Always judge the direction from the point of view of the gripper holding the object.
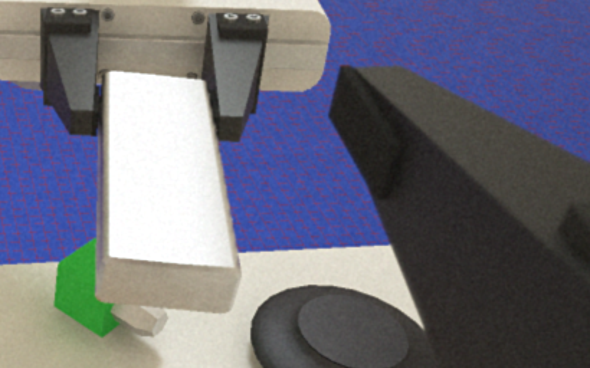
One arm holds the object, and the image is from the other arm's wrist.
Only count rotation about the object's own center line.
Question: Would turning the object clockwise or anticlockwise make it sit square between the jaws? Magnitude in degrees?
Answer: Clockwise, 4°
